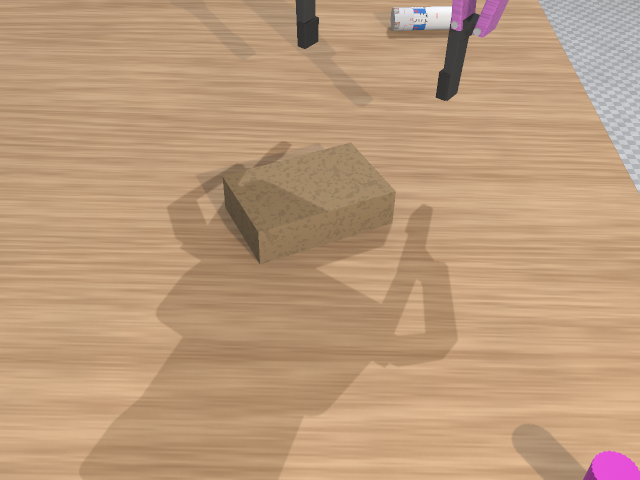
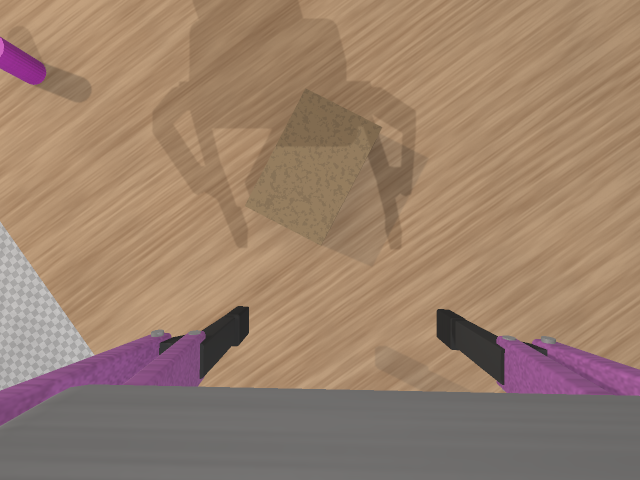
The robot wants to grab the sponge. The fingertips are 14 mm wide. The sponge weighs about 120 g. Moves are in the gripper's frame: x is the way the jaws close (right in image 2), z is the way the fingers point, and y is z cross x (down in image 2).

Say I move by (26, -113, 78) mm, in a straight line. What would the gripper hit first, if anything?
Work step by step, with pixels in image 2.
Path of the gripper's tip: (342, 321) to (369, 164)
Height above the table: 60 mm to -18 mm
After 64 mm, a finger hits the sponge at (279, 223).
Answer: The sponge
